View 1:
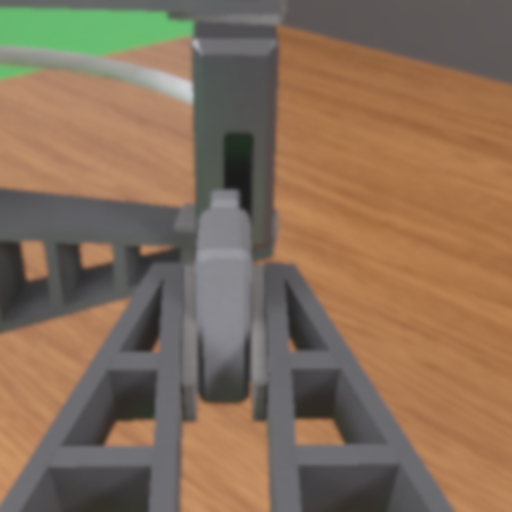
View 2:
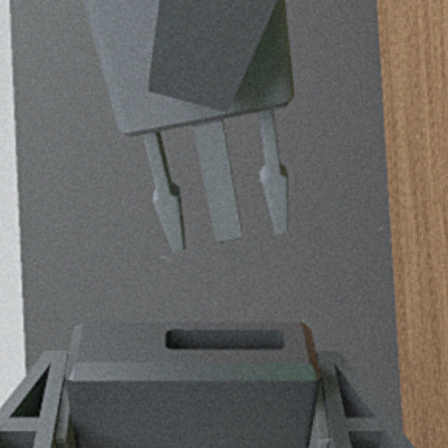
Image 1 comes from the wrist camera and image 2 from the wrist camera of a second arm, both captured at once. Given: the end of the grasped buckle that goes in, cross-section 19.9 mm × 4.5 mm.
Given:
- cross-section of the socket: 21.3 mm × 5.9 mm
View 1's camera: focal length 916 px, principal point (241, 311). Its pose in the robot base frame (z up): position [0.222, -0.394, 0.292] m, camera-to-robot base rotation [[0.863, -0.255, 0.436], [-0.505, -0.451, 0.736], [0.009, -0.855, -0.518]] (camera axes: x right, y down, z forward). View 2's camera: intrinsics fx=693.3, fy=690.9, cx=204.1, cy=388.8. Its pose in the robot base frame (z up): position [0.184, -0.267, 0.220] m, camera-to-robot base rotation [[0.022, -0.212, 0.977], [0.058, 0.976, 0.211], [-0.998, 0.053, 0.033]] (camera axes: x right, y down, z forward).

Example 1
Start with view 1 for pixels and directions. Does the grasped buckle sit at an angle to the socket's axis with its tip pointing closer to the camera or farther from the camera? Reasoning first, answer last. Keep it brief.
If it were straight, the grasped buckle would be seen about 31° from end-on
It's seen about 20° from end-on
Its rear end leans 31 - 20 = 11° closer to the camera, so its tip points farther from the camera
Answer: farther
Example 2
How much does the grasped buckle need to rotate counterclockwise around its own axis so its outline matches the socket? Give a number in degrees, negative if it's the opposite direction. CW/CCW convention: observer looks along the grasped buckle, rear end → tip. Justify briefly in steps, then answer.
Across its tip, its midline runs from (212, 239) to (238, 239)
Matched to the socket, that would run from (212, 239) to (238, 239)
So it's rolled about 0°
Answer: 0
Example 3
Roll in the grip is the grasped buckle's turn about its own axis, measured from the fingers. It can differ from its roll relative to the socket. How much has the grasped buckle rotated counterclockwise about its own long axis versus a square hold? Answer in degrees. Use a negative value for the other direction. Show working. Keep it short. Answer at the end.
Across its tip, its midline runs from (212, 239) to (238, 239)
Square in the fingers, that would run from (212, 239) to (238, 239)
So it's rolled about 0°
Answer: 0
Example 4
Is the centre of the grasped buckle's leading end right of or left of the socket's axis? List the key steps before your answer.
Tip at (225, 239), socket at (238, 182)
Gap along the axis ≈ 22.2 mm
Pushed straight in, it lands at (225, 181)
Its miss has a component of 12.8 px left
Scale that way ≈ 5.09 px/mm
Offset = 12.8 / 5.09 = 2.5 mm
Answer: left
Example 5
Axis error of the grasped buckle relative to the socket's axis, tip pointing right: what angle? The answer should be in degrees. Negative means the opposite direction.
0
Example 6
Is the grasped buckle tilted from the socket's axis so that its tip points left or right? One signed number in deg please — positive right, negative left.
0
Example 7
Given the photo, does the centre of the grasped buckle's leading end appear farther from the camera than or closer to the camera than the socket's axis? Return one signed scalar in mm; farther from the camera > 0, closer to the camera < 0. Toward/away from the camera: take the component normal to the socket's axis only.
-0.2
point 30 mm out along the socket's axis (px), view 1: (240, 264)
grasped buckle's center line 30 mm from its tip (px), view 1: (224, 308)
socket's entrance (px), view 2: (224, 339)
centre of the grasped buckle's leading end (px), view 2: (229, 235)
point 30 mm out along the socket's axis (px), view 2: (231, 180)
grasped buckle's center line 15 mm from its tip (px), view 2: (211, 141)
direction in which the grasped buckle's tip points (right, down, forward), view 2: [0.19, 0.73, 0.66]
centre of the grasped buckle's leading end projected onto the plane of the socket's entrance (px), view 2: (224, 348)
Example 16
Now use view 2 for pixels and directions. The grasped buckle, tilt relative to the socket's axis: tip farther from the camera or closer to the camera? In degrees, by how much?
farther, 1°
